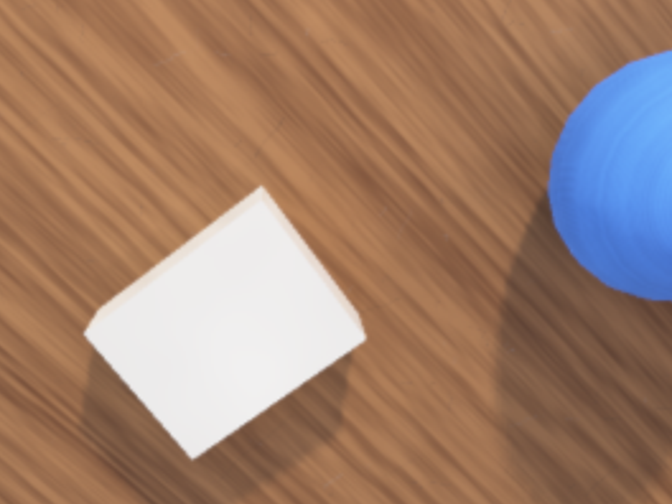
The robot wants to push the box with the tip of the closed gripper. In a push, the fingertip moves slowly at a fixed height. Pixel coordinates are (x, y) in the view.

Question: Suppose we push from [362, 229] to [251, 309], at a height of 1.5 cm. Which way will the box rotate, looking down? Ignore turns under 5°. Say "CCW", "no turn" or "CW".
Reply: no turn
